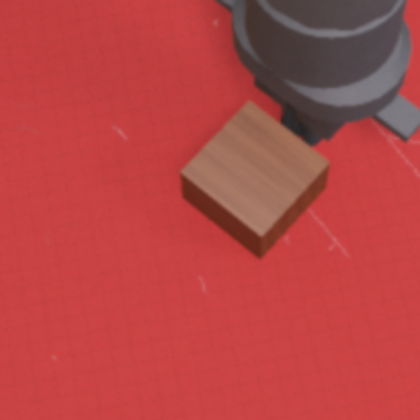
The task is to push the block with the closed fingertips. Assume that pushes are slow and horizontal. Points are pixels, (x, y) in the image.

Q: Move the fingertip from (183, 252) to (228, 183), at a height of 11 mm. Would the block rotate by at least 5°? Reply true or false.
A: true
